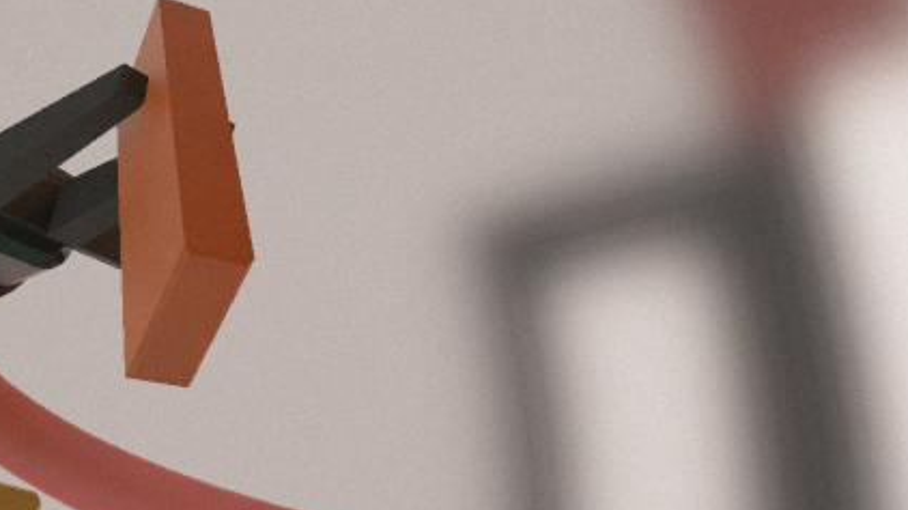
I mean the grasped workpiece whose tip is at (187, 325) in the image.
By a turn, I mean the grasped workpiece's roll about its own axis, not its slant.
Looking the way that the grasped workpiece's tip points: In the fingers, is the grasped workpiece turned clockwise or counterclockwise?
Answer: Clockwise

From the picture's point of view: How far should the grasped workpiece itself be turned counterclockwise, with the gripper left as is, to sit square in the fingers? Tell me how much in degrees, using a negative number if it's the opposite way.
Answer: -14
